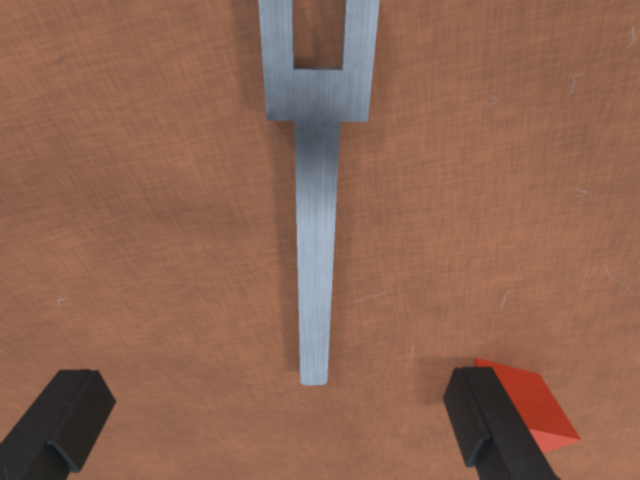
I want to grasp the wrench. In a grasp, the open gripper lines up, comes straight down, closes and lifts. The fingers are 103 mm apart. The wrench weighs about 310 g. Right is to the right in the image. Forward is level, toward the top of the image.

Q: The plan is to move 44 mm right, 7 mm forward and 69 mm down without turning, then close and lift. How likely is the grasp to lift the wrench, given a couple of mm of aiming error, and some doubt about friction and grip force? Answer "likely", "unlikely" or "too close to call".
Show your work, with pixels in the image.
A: Open fingertips: (274, 239) and (493, 239)
Their height above the table: 7 mm
Way in: clear.
The fingers overlap it by 3 mm from their tips.
Width at the pads: 16 mm
Once gripped, the pads press on it head-on.
Weight: about 310 g
Center of mass: (315, 235), 1 mm horizontally from the middle of where it's gripped
The pads can hold that.
Answer: likely

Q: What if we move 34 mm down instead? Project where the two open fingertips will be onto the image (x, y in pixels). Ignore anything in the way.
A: (153, 305) and (418, 304)
